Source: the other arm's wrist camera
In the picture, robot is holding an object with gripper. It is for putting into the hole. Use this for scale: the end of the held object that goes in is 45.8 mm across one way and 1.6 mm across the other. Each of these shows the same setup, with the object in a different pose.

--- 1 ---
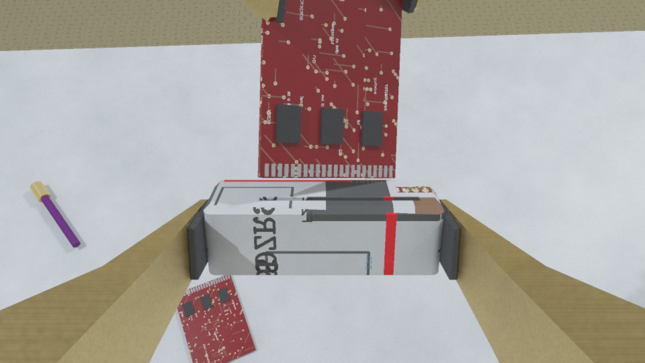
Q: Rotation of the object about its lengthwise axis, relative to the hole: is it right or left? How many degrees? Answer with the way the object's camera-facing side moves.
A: Right, 28.1°

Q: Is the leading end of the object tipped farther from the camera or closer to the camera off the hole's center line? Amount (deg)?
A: Closer, 18.7°

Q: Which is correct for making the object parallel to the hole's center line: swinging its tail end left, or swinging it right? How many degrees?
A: Left, 1.4°

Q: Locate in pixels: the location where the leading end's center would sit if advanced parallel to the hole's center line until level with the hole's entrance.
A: (330, 191)

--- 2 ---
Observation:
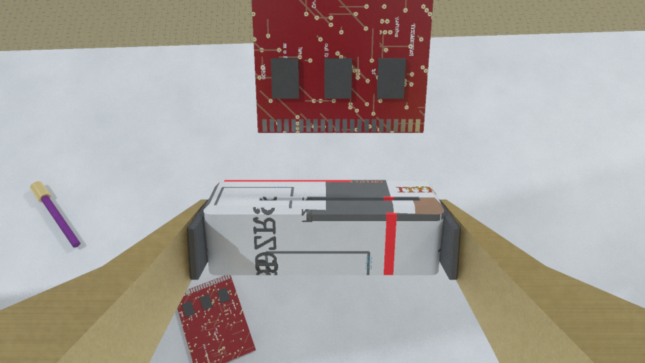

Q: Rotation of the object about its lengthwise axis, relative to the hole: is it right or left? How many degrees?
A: 0.0°

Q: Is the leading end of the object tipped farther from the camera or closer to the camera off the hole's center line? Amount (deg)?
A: 0.0°

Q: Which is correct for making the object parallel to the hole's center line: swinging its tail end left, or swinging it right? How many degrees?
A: 0.0°

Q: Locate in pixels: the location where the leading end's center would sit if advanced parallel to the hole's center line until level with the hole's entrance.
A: (339, 198)

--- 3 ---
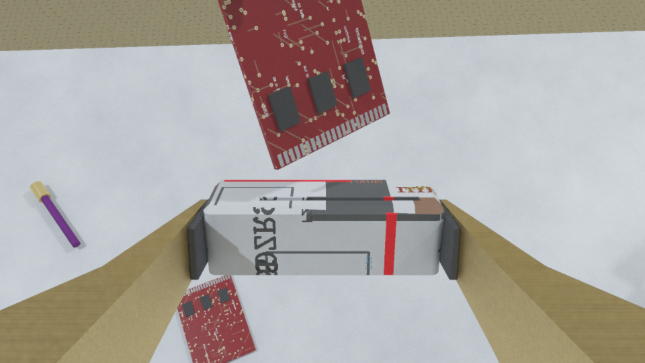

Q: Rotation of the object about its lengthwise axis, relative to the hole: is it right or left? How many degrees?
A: Right, 38.9°

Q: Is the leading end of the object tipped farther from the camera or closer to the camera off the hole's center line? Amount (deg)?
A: Closer, 2.8°

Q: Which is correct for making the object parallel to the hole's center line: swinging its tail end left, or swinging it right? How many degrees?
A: Right, 16.3°

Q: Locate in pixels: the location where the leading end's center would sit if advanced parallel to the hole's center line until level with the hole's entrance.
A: (335, 183)

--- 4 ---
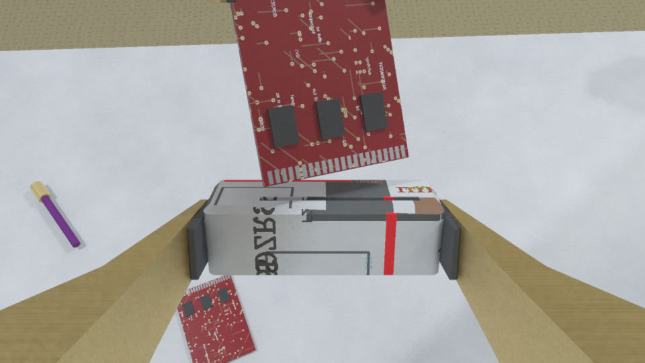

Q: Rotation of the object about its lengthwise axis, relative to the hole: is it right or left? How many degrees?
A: Right, 24.7°

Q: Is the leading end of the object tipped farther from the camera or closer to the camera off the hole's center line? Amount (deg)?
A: Closer, 16.1°

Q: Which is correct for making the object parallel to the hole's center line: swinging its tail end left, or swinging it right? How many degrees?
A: Right, 10.1°

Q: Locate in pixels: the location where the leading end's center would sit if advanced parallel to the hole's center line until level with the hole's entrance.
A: (339, 198)

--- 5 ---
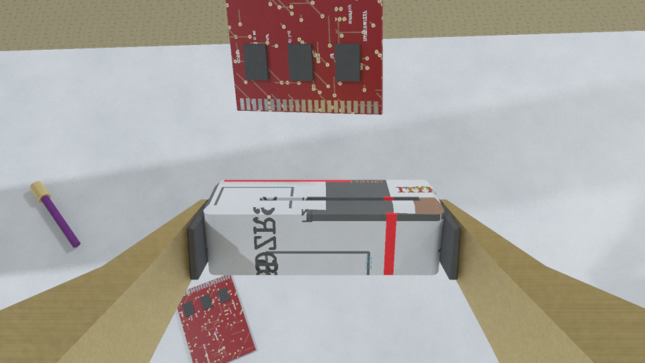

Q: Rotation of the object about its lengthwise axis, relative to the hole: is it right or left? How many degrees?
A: Left, 15.5°

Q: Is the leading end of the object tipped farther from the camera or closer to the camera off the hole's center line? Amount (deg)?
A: Closer, 0.2°

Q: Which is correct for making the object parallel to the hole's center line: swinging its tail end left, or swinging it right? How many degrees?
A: Right, 2.5°

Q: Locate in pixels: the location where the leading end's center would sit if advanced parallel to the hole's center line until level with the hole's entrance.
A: (308, 178)

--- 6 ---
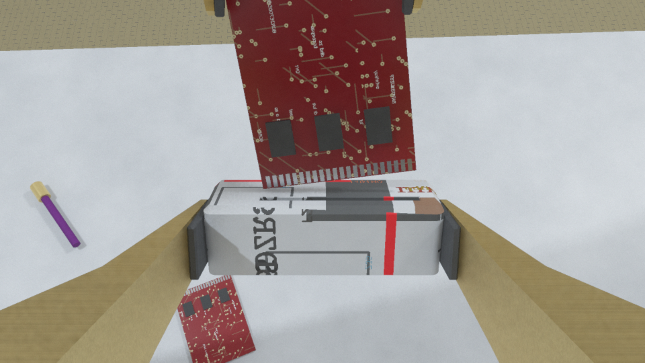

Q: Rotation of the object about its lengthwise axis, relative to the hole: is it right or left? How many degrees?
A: Left, 1.0°

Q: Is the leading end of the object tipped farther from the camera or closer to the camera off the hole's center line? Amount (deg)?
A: Farther, 1.0°

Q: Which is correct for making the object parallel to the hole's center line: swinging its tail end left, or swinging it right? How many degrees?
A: Right, 7.9°

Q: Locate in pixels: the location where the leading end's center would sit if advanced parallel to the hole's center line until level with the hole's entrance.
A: (338, 191)

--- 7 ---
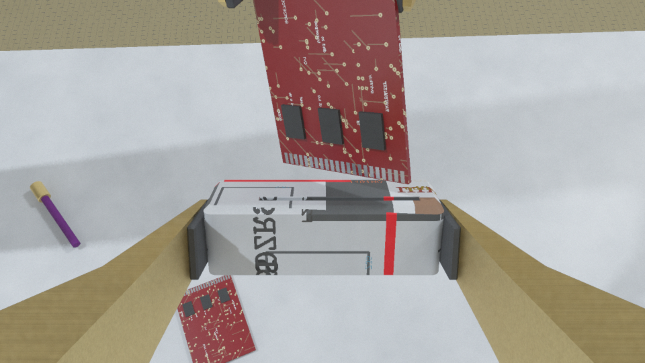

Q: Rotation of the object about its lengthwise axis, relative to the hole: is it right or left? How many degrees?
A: Left, 36.3°

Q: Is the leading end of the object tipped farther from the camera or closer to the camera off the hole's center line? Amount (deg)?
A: Farther, 3.6°

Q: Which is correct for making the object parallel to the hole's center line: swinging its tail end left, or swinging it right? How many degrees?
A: Right, 7.8°

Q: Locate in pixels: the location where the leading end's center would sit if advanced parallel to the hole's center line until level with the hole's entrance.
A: (342, 187)

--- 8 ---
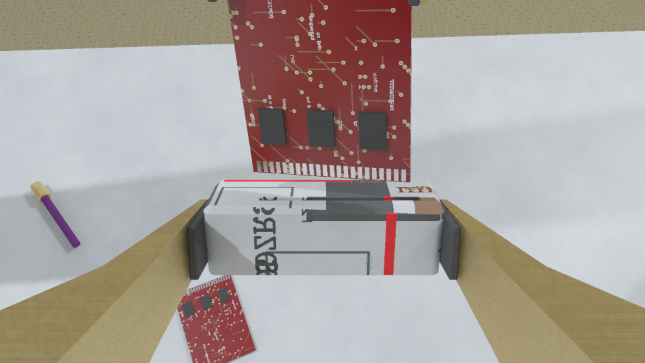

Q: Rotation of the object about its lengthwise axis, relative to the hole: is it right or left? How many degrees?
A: Left, 15.5°

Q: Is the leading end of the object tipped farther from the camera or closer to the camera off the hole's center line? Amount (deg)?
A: Farther, 7.2°

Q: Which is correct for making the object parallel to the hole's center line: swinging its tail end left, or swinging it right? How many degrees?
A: Right, 4.0°

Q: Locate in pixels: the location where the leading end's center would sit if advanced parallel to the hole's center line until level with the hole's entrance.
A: (329, 200)
